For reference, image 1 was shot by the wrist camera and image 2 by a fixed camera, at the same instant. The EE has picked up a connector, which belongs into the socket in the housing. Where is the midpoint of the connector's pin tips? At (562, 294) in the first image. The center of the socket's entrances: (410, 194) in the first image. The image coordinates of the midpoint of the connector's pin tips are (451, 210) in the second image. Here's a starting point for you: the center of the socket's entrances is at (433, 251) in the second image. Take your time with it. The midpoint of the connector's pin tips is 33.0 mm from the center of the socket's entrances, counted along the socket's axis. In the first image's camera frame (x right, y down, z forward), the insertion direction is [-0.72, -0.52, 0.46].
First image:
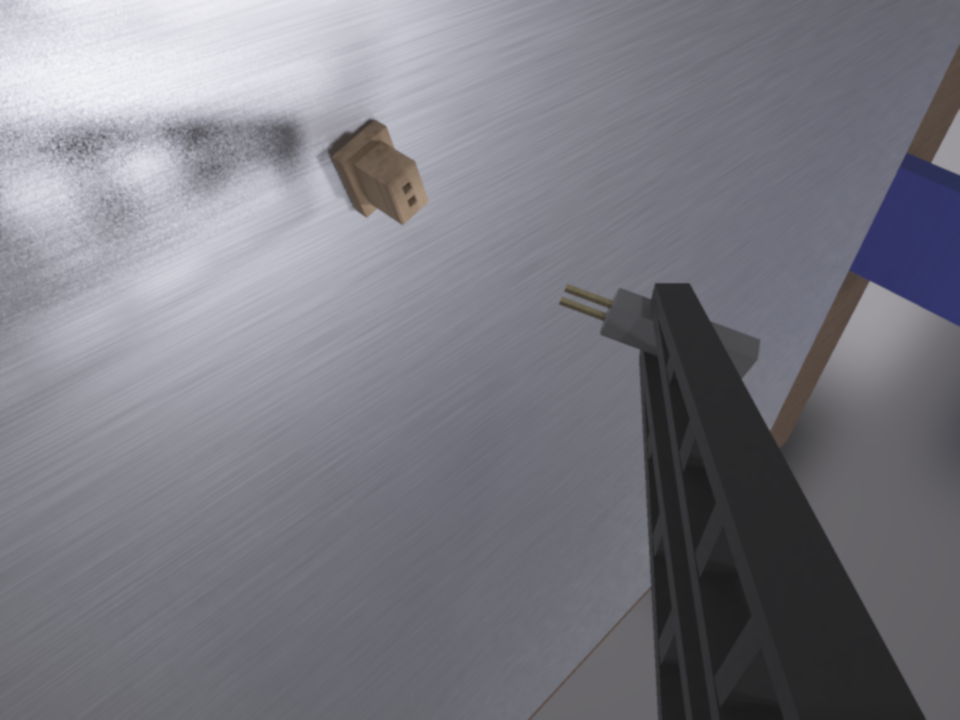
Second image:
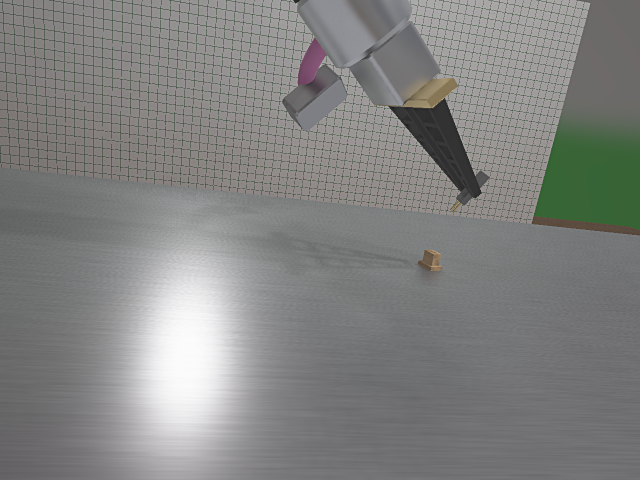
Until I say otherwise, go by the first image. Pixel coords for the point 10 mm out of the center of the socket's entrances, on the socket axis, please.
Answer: (448, 219)
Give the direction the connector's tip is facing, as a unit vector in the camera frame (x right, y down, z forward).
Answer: [-0.94, -0.35, 0.03]
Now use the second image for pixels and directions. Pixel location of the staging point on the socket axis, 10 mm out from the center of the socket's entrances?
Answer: (435, 238)
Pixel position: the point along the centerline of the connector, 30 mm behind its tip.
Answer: (481, 178)
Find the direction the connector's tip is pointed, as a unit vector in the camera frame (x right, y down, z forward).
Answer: [-0.59, 0.74, 0.31]
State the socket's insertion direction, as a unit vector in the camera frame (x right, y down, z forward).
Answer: [-0.13, 0.95, 0.27]
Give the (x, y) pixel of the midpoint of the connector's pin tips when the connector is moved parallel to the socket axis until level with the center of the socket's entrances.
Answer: (442, 254)
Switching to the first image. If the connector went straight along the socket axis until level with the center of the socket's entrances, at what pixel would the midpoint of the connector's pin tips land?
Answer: (430, 209)
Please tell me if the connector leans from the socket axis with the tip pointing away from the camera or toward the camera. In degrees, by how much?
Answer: toward, 27.1°
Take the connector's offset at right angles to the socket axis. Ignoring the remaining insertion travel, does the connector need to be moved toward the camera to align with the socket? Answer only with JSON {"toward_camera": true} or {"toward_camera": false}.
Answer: {"toward_camera": true}
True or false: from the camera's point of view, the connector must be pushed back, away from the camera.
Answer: False
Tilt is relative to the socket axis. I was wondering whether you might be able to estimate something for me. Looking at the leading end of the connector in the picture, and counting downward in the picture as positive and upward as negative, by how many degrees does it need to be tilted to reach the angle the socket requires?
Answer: -12.0°
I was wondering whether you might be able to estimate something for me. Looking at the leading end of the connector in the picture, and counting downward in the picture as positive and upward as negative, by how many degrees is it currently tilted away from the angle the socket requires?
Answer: +12.0°
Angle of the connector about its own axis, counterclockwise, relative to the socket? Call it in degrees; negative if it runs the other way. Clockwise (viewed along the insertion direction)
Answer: -13.9
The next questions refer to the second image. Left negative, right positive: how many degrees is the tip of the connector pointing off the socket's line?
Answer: -29.3°
